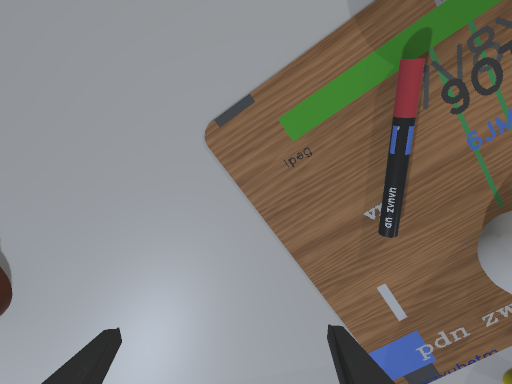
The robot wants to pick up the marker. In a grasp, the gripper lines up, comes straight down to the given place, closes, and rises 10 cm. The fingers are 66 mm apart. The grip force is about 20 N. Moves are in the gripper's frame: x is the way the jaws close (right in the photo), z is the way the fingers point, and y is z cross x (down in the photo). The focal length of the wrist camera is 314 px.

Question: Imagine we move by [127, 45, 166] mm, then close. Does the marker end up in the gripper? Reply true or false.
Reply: true

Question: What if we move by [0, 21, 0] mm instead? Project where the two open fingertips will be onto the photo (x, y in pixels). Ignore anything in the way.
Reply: [131, 382] and [322, 379]

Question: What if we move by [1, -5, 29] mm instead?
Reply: [150, 266] and [315, 264]
